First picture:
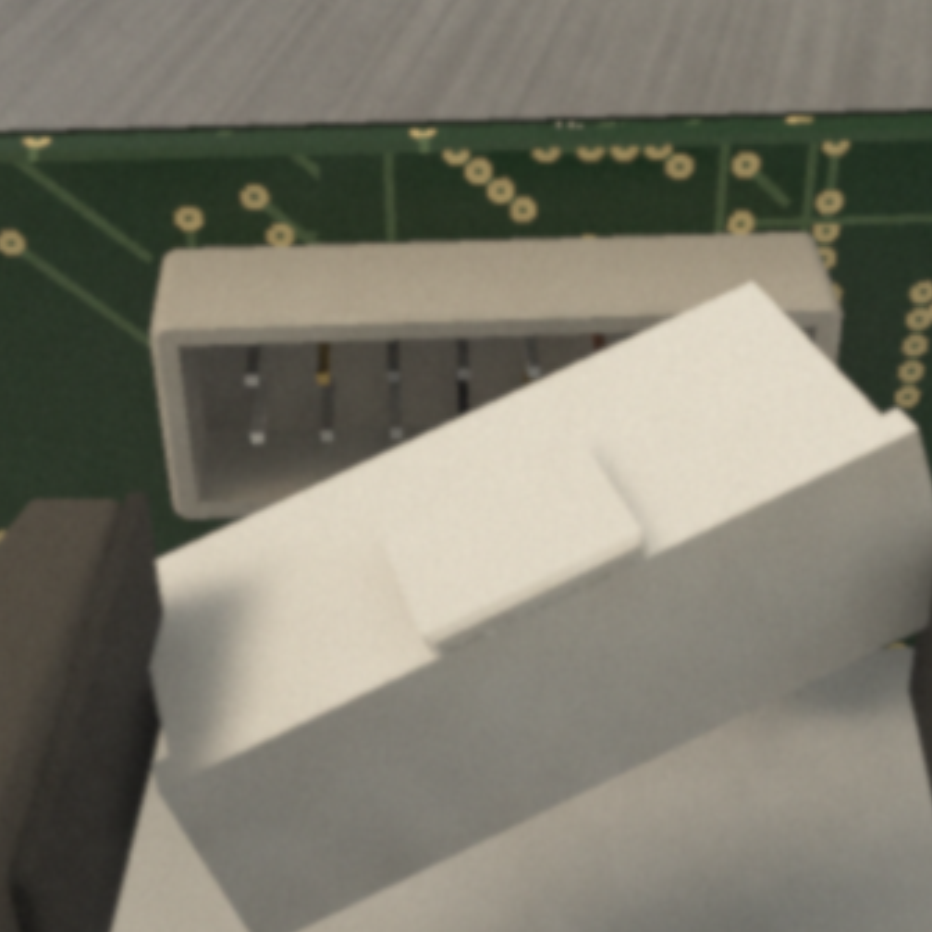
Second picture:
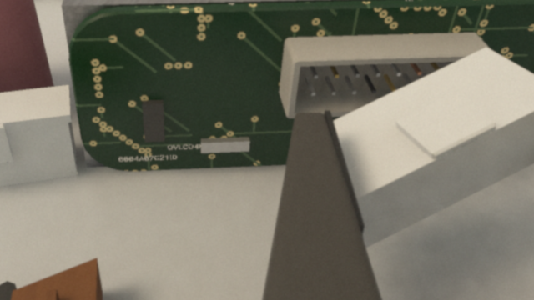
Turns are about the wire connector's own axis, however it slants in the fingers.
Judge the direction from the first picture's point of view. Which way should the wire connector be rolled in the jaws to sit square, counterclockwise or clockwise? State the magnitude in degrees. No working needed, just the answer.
clockwise, 20°

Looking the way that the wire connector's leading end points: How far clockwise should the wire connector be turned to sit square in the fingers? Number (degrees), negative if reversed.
+20
